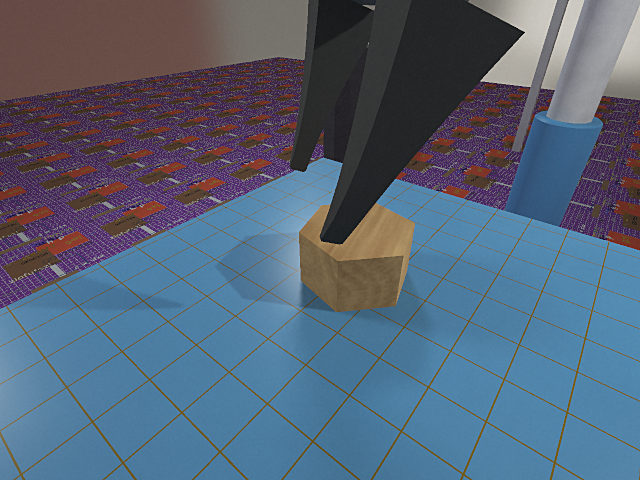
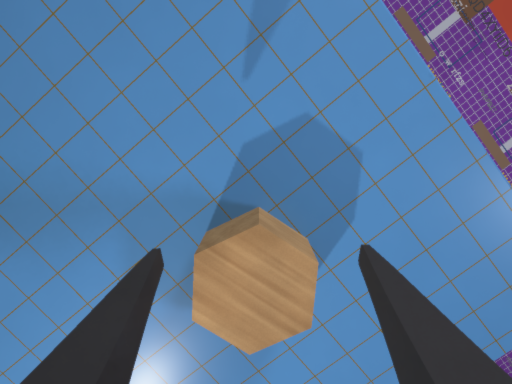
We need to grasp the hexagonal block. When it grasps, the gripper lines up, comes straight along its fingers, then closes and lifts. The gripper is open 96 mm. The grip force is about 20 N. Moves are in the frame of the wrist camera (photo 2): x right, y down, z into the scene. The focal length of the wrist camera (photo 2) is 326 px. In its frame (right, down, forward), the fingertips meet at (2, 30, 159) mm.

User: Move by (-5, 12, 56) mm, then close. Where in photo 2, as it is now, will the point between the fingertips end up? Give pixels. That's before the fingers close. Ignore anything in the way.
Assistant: (251, 256)

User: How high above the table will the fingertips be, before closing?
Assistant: 12 mm

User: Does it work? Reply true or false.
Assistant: true
